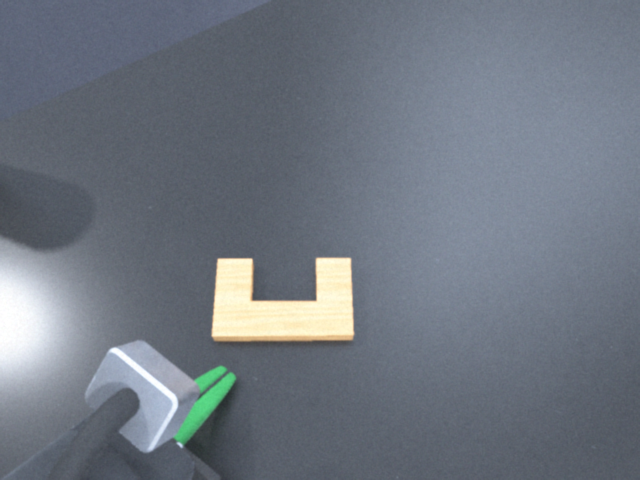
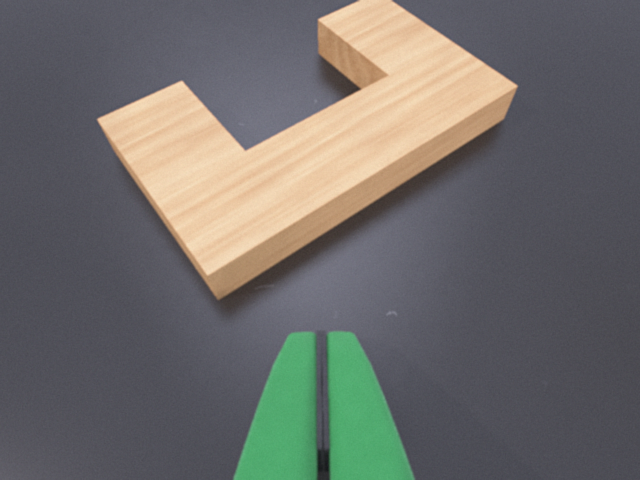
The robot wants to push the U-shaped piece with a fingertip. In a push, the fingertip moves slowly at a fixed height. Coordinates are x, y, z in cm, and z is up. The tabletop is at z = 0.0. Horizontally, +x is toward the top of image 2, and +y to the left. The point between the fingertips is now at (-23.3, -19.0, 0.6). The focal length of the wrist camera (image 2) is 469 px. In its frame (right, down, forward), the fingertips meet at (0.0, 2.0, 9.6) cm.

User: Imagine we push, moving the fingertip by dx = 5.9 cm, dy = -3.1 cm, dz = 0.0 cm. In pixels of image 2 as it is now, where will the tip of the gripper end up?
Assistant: (436, 131)

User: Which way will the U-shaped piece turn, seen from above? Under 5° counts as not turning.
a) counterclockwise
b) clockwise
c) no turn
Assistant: a

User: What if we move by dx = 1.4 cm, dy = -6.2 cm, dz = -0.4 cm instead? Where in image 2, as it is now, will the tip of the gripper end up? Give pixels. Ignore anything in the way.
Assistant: (592, 288)

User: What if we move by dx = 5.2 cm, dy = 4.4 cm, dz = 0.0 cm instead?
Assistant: (155, 151)

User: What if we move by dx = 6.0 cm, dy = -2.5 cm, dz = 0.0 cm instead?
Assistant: (410, 128)
